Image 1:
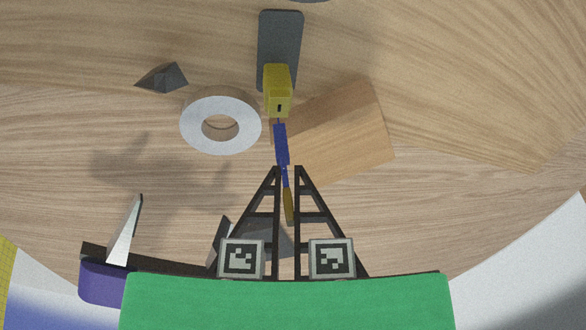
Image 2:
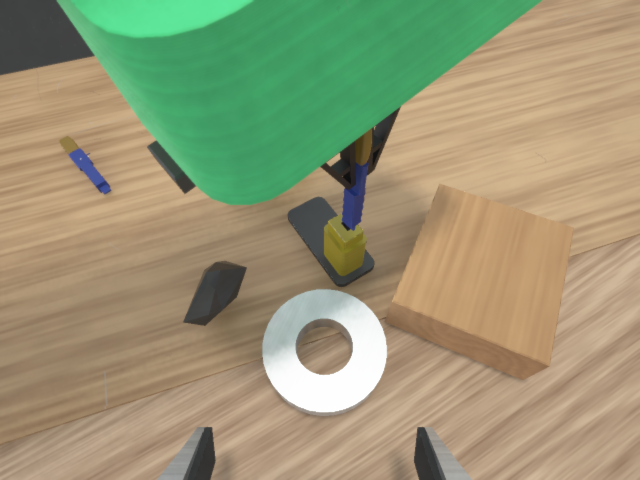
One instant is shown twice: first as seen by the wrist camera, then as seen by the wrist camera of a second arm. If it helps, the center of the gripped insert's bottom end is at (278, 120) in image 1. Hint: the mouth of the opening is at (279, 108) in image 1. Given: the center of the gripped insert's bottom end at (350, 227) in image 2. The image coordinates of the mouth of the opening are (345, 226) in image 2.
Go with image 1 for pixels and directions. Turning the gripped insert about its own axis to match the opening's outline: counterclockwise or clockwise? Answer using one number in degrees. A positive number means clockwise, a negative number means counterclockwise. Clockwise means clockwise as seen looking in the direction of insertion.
9
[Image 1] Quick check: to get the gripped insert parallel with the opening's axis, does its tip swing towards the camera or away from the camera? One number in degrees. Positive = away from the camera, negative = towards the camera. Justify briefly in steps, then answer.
If it were straight, the gripped insert would be seen about 44° from end-on
It's seen about 44° from end-on
Its tail end leans 44 - 44 = 0°
Answer: 0
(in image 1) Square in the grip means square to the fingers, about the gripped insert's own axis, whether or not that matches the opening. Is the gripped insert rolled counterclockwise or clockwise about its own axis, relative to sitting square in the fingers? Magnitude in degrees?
counterclockwise, 2°
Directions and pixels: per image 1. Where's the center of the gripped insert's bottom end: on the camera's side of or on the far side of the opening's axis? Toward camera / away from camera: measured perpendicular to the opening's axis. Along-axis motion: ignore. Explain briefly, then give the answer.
Image 1: tip at (278, 120), opening at (279, 108)
Image 2: tip at (350, 227), opening at (345, 226)
Let g be the gap along the axis, d the offset away from image 1's camera, and s the offset to the right in image 1
s ≈ -1.4 mm
In image 1 it looks 6.5 mm out along the axis: 0.66 g + 0.75 d = 6.5
In image 2 it looks -0.4 mm out along the axis: 0.56 g - 0.56 d + 0.61 s = -0.4
Solving: g = 5.0 mm, d = 4.2 mm
Answer: far side
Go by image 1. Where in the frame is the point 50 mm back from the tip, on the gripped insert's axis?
(288, 202)
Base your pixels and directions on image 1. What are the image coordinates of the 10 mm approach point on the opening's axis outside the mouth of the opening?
(281, 120)
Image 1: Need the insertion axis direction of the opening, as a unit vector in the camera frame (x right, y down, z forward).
[-0.12, -0.79, 0.60]
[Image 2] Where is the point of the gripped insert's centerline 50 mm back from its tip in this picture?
(359, 147)
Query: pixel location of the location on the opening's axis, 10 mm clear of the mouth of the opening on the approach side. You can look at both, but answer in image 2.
(346, 213)
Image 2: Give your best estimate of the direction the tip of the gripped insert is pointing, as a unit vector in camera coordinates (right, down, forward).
[0.01, 0.50, 0.87]
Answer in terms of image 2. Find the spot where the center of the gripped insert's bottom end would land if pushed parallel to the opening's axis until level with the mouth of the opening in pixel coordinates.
(350, 233)
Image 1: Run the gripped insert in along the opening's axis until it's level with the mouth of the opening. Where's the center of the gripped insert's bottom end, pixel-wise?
(277, 114)
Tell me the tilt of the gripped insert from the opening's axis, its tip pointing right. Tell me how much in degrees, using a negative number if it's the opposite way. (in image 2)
0
